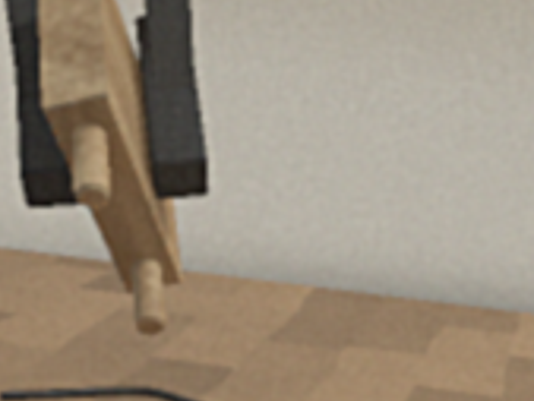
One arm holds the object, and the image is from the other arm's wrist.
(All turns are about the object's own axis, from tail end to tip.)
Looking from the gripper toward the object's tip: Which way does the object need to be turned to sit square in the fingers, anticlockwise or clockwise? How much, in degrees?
13° anticlockwise
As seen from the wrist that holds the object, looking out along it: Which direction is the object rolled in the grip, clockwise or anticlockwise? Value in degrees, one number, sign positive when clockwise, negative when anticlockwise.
13
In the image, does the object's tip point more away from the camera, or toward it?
Toward
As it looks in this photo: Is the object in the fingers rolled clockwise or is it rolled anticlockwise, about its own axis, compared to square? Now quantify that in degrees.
13° anticlockwise
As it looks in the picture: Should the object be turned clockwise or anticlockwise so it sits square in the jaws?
Clockwise
